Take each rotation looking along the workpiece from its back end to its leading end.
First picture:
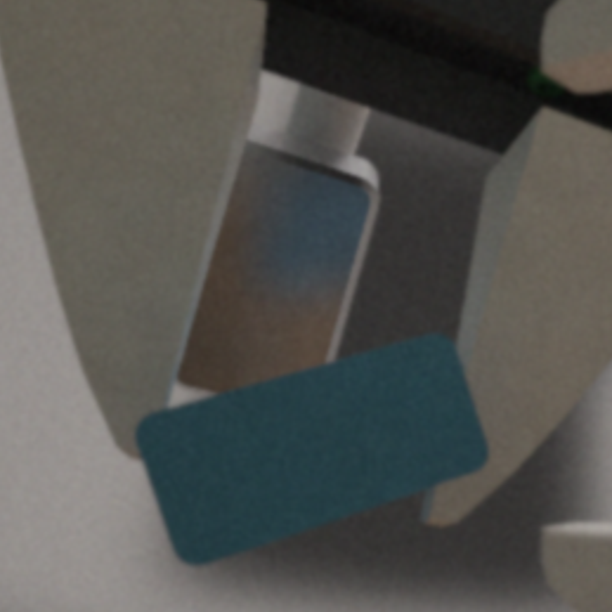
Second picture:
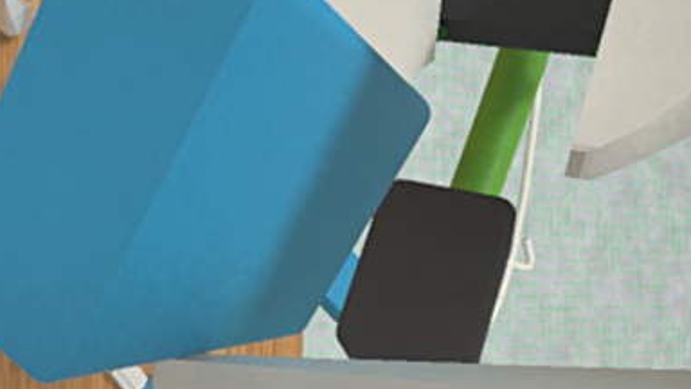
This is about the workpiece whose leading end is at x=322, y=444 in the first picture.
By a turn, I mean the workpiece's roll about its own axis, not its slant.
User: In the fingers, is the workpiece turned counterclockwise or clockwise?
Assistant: clockwise

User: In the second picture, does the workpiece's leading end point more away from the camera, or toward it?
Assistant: away

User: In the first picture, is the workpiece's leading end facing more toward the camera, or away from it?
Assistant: toward
